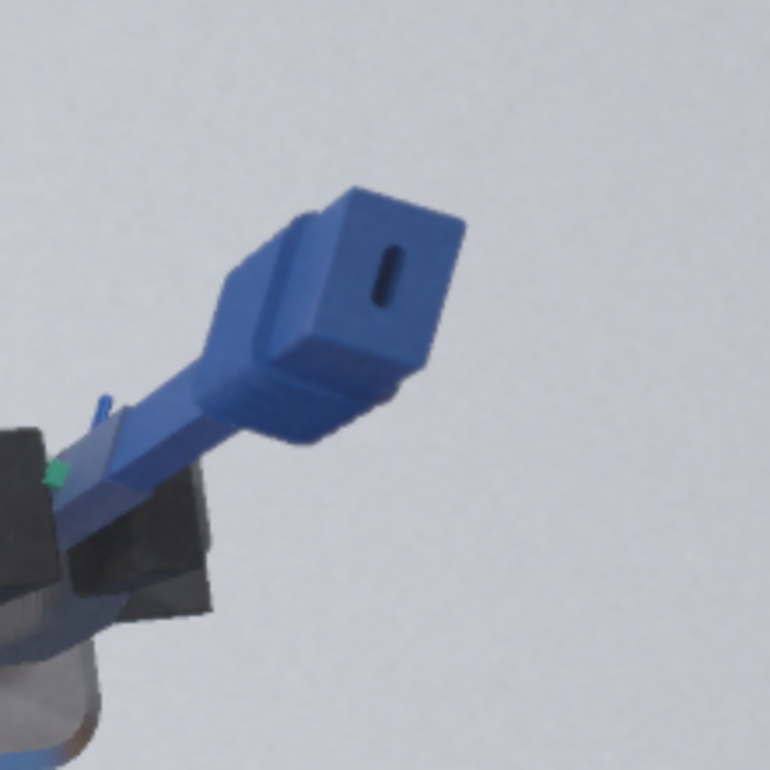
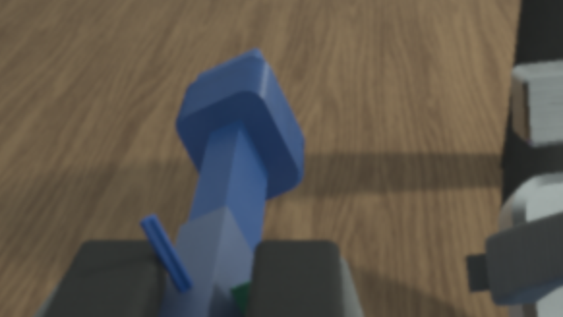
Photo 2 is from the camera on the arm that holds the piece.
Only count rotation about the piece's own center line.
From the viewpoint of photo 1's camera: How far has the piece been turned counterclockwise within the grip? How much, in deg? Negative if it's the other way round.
-25.0
